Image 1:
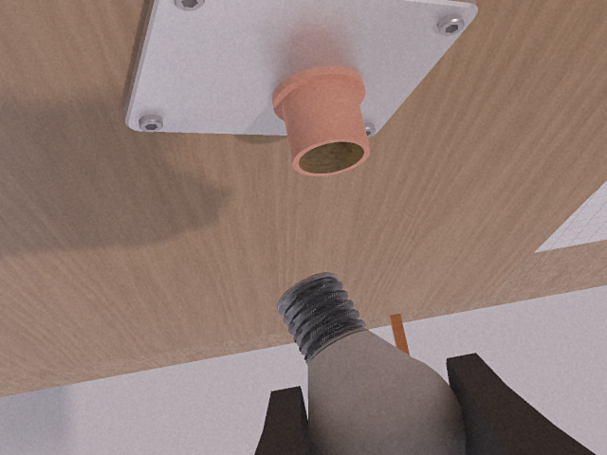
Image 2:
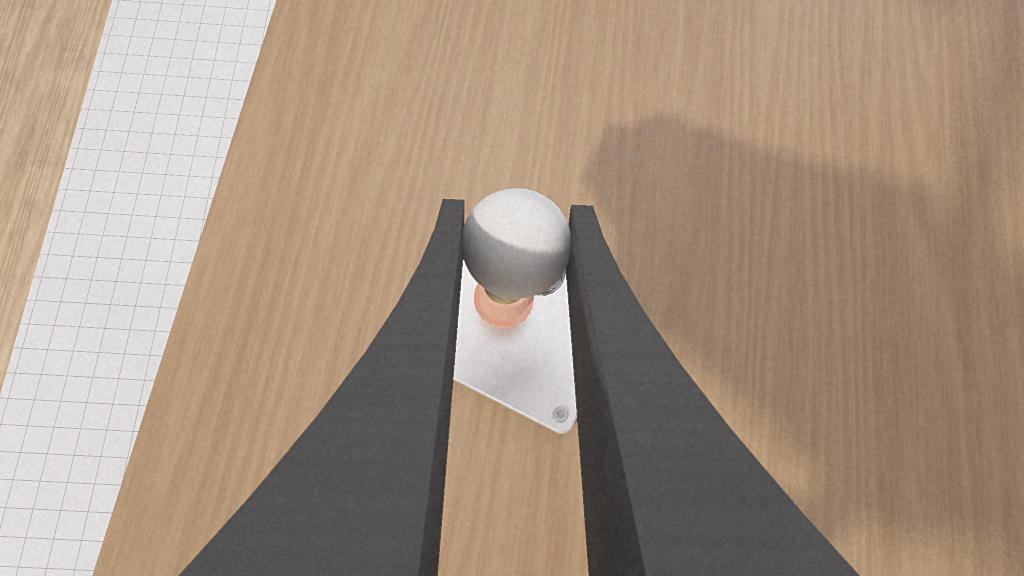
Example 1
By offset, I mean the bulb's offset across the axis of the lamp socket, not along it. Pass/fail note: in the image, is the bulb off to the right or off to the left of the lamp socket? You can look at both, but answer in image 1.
Off to the left
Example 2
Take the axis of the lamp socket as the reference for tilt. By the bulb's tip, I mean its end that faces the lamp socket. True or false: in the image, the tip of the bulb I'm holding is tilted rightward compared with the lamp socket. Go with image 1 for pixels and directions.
False
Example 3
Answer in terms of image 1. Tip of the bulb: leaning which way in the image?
Left
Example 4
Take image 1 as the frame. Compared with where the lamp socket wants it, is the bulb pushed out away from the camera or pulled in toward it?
Pulled in
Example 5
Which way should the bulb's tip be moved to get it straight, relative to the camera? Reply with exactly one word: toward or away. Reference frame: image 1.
toward
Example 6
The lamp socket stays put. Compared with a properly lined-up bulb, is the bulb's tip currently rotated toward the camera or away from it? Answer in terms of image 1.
The tip is rotated 6° away from the camera.
